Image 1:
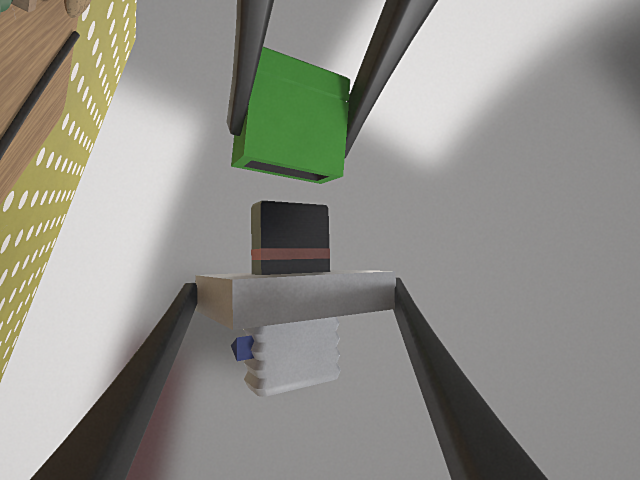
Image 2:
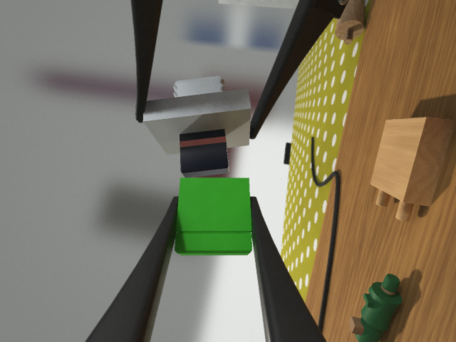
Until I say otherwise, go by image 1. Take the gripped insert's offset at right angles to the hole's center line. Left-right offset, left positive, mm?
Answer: -2.1 mm
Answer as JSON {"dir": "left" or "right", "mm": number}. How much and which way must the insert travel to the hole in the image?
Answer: {"dir": "left", "mm": 2.1}
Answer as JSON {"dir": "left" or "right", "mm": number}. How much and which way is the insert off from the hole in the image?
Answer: {"dir": "right", "mm": 2.1}
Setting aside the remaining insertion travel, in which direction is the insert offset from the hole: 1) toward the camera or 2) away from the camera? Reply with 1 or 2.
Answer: 2
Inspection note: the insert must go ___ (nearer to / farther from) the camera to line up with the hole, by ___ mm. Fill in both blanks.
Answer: Nearer to, 10.3 mm
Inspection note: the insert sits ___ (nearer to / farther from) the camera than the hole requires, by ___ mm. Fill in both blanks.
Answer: Farther from, 10.3 mm
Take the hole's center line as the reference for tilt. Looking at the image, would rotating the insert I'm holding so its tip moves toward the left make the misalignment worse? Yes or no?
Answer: Yes
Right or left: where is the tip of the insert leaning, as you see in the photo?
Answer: left
